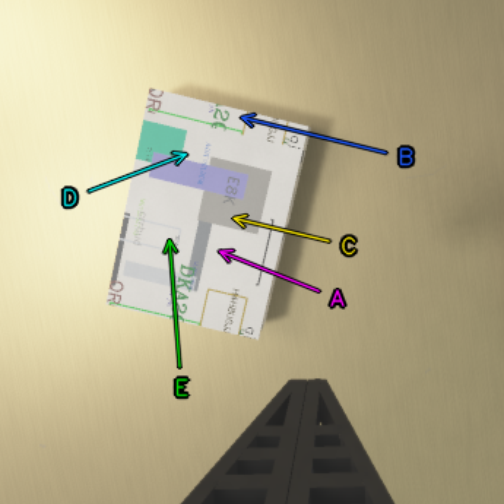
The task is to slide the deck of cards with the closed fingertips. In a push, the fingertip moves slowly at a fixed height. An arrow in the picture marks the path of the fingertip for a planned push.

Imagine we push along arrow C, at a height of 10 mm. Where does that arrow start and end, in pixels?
From (329, 241) to (234, 218)

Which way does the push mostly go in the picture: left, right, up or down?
left

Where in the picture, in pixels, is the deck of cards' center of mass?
(211, 213)

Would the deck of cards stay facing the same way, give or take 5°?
Yes.
